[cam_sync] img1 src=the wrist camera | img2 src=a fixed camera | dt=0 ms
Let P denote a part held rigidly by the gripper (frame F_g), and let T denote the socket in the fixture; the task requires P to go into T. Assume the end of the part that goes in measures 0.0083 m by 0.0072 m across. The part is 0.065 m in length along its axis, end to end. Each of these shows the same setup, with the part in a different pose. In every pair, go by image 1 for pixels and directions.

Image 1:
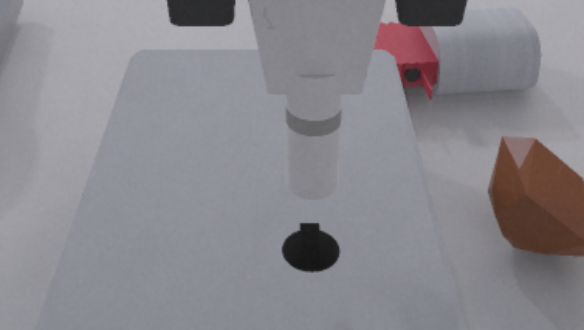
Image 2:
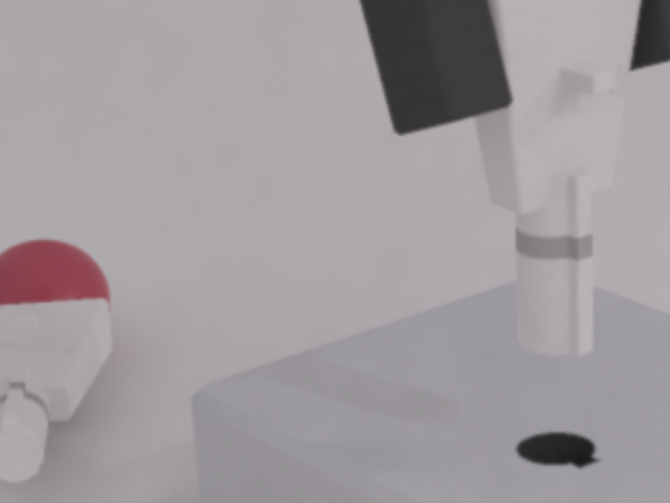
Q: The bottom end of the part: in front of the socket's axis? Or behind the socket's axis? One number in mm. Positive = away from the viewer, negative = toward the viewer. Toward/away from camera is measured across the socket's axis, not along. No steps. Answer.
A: 0.0
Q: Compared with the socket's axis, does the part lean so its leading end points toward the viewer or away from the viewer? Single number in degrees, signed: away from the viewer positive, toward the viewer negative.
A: 0
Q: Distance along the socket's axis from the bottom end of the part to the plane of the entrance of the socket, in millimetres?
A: 11.8 mm

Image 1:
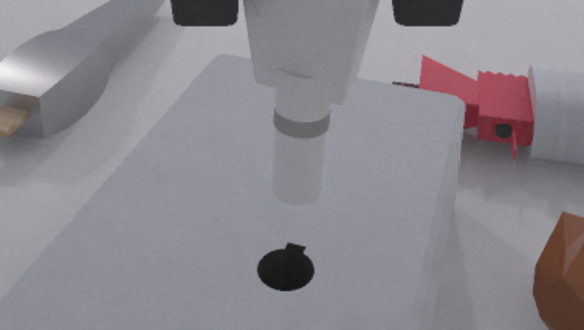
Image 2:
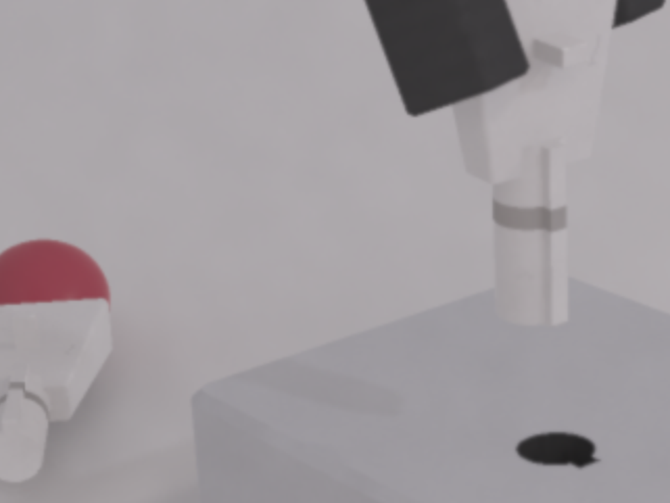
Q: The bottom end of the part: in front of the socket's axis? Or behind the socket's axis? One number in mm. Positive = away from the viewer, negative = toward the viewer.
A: -1.8
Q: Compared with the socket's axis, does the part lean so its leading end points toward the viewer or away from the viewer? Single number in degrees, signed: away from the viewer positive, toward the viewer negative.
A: -1
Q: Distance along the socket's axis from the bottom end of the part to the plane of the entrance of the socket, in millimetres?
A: 15.3 mm

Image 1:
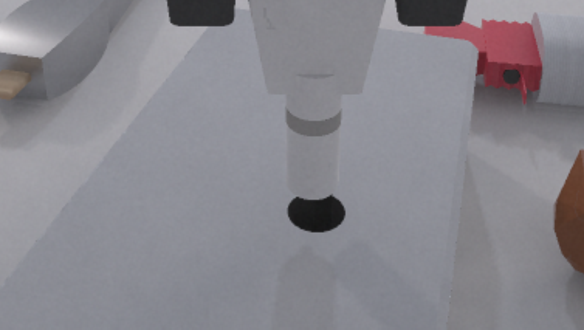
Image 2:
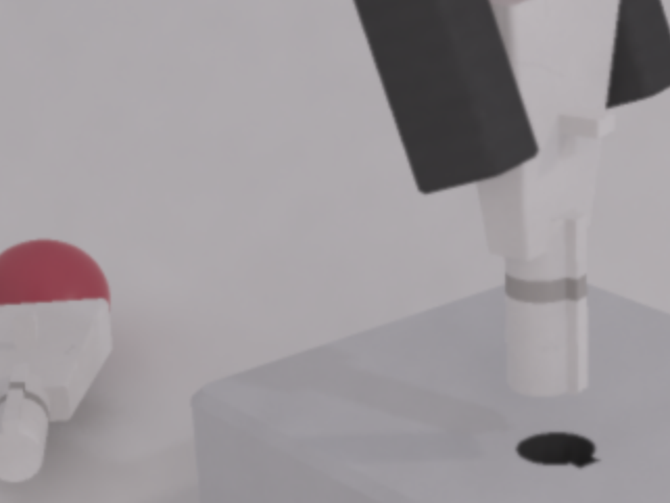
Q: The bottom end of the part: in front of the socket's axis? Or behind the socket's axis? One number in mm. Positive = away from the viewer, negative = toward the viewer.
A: -1.9
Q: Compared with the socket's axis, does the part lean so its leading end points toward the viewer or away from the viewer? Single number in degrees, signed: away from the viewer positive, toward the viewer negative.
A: 0
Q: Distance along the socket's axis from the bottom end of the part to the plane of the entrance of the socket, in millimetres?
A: 6.6 mm

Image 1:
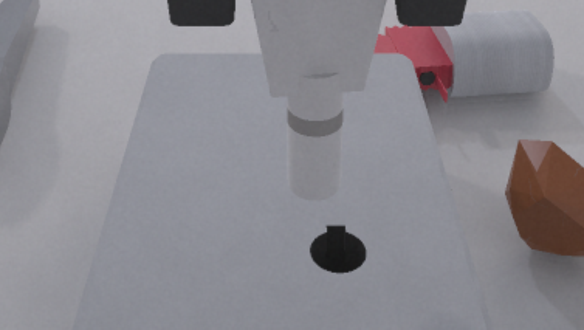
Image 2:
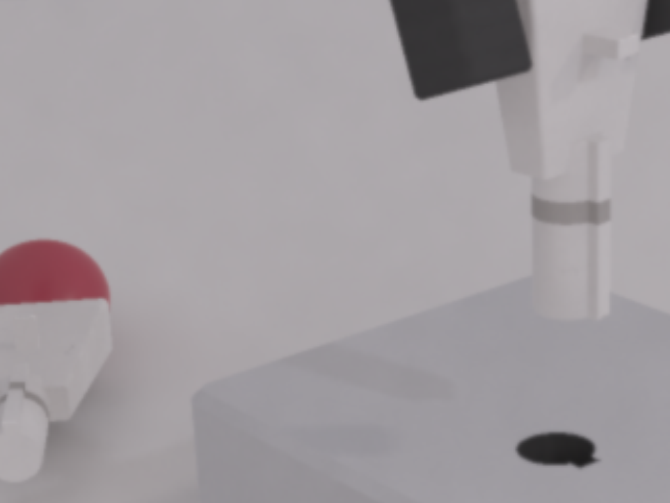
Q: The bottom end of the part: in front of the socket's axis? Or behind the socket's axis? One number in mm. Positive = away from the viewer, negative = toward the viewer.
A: -2.4
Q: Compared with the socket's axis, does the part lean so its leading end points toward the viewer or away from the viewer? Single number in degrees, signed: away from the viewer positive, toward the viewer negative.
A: 0
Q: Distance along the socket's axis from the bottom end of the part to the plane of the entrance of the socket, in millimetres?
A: 13.9 mm

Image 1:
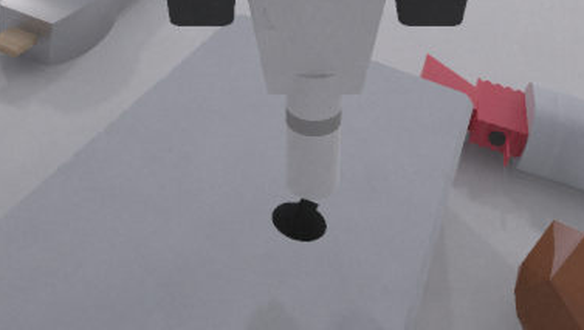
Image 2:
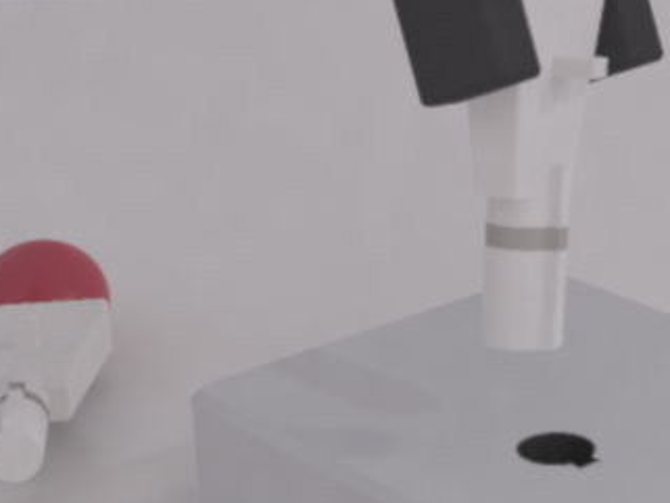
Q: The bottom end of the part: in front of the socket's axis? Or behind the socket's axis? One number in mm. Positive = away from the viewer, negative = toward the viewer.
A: -4.7
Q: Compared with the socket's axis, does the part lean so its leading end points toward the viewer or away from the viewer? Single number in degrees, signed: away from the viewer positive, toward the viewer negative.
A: 4
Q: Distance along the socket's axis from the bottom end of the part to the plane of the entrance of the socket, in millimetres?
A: 10.6 mm
